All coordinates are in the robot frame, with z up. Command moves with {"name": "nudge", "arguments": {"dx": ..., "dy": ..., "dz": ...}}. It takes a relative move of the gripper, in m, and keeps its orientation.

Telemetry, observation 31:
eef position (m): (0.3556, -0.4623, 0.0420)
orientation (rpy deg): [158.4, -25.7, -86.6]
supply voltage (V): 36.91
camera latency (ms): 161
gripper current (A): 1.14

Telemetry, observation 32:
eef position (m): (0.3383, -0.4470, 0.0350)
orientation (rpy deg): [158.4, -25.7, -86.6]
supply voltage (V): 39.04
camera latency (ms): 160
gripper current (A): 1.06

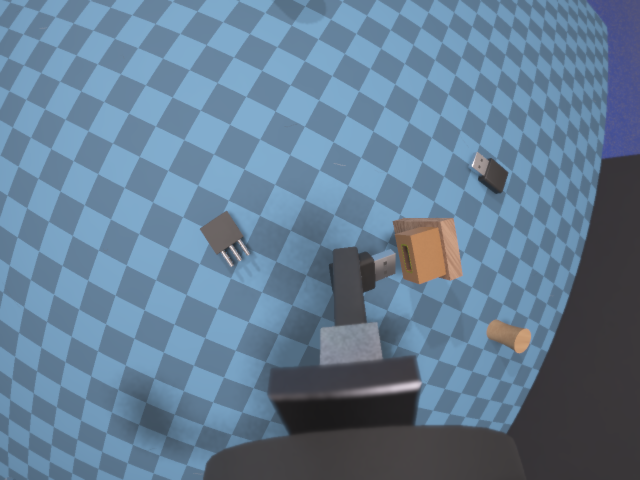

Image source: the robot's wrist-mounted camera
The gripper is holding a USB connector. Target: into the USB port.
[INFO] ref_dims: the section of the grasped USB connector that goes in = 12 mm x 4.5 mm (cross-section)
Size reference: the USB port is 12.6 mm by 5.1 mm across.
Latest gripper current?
1.06 A

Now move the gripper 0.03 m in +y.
{"name": "nudge", "arguments": {"dx": 0.0000, "dy": 0.0300, "dz": 0.0000}}

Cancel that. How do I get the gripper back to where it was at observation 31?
{"name": "nudge", "arguments": {"dx": 0.0173, "dy": -0.0153, "dz": 0.0070}}
